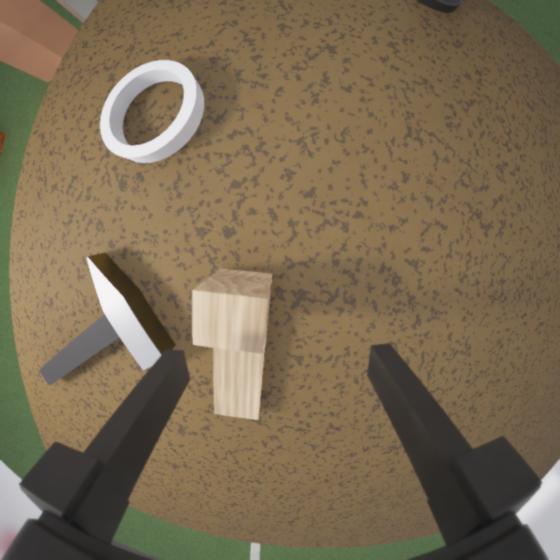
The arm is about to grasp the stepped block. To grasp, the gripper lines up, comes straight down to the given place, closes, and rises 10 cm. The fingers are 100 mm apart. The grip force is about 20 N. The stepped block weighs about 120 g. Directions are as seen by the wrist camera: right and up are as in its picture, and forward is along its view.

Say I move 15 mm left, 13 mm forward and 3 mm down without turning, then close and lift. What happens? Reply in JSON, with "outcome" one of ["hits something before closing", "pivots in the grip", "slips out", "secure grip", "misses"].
{"outcome": "misses"}

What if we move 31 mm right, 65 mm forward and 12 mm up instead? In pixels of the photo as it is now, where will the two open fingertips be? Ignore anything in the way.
[253, 324] and [377, 318]
